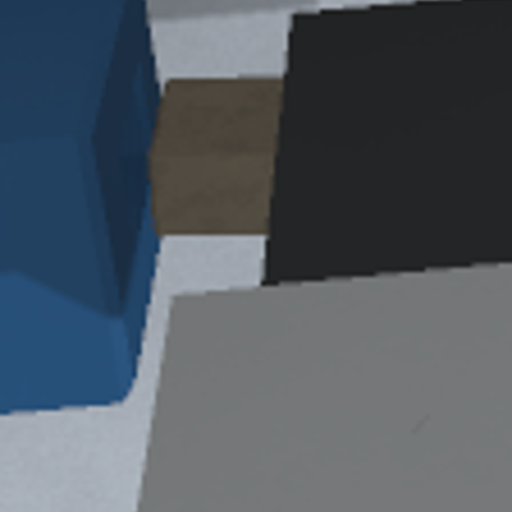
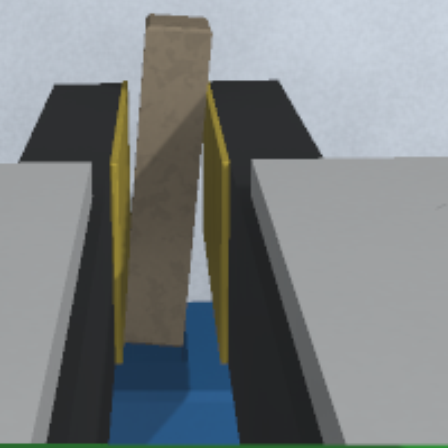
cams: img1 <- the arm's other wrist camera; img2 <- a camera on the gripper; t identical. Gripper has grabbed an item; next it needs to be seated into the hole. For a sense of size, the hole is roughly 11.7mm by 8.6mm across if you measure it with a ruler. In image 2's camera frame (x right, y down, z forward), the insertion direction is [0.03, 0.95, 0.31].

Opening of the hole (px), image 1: [137, 153]
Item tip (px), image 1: [157, 155]
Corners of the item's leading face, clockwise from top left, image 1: [162, 85], [166, 153], [152, 228], [148, 157]
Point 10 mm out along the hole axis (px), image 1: [254, 142]
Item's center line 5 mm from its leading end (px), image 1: [216, 154]
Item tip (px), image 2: [152, 328]
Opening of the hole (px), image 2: [149, 339]
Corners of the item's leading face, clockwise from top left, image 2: [127, 311], [177, 315], [179, 347], [125, 342]
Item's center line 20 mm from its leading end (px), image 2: [164, 184]
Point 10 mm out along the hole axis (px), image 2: [148, 269]
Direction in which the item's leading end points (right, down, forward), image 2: [-0.06, 0.95, 0.31]
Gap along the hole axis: 1.7 mm
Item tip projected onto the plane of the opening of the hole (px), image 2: [152, 340]
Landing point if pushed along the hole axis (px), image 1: [138, 157]
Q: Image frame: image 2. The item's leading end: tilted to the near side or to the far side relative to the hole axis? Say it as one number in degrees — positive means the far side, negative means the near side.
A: 0.0
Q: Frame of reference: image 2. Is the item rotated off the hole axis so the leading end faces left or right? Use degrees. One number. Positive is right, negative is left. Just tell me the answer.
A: -5.2
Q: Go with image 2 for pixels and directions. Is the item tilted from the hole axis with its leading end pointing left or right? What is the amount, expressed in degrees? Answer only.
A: 5.2° left
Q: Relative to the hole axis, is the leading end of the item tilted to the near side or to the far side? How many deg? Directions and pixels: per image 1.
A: 3.1° to the near side
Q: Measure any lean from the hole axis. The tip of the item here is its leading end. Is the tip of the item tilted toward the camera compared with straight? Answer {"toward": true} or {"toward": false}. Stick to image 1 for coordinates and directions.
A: {"toward": true}
